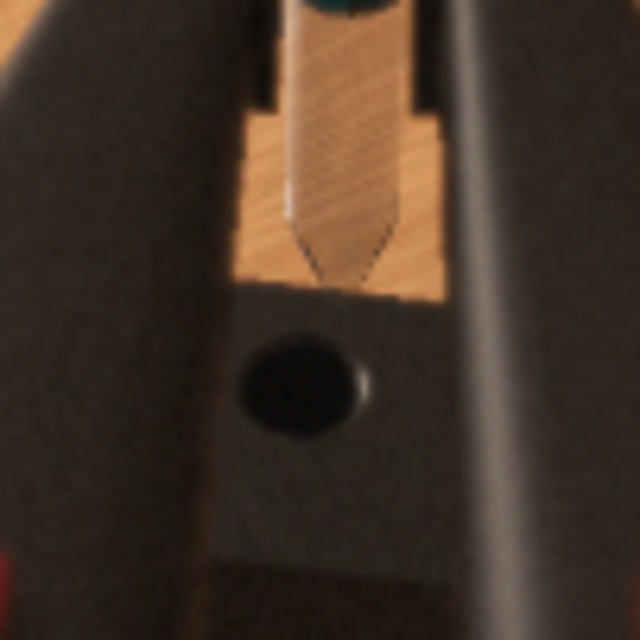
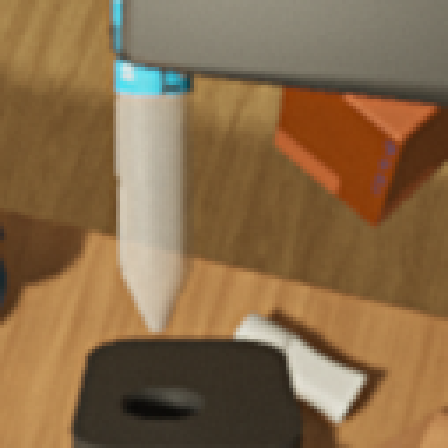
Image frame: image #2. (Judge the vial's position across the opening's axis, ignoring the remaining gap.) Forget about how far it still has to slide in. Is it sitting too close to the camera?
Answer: No
